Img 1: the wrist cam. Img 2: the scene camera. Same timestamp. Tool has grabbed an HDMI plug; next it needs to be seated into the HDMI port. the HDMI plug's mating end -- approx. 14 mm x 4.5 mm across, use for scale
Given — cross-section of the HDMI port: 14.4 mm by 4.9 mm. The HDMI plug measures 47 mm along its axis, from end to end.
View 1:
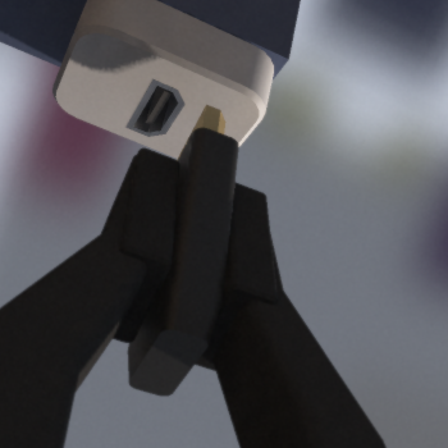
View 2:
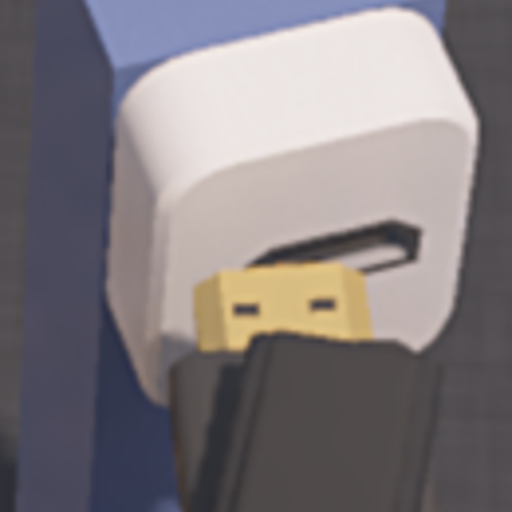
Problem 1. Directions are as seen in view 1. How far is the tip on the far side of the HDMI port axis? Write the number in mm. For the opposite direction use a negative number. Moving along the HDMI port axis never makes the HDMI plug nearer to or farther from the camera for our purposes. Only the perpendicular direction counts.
-5.5

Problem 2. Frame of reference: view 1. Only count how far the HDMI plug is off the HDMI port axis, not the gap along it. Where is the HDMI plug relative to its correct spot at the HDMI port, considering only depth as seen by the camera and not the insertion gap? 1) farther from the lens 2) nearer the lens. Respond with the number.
2

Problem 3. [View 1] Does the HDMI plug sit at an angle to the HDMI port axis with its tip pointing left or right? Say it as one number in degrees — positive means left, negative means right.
3

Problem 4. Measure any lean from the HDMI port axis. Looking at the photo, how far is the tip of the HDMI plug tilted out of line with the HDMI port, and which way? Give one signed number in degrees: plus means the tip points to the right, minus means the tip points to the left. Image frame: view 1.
-3°

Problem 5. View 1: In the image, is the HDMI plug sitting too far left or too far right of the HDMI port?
Right

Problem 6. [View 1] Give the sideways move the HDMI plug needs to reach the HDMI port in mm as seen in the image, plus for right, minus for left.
-9.2 mm

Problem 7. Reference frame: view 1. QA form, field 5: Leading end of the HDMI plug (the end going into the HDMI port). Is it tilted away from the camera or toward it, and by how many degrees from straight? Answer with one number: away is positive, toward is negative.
13°

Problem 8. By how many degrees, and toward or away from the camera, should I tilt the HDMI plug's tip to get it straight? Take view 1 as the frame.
13 degrees, toward the camera.
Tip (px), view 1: (203, 135)
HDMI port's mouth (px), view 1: (157, 111)
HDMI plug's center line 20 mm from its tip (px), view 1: (190, 217)
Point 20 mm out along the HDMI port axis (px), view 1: (129, 200)
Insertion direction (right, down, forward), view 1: [0.16, -0.82, 0.55]
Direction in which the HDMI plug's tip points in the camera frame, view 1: [0.05, -0.70, 0.71]
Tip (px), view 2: (278, 281)
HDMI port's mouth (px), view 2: (328, 258)
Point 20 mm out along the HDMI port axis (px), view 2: (411, 449)
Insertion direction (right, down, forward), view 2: [-0.30, -0.71, 0.63]
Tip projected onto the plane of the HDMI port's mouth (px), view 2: (252, 220)
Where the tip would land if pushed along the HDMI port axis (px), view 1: (210, 108)

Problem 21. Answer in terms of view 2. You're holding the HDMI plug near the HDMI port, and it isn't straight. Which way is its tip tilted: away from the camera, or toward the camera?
away
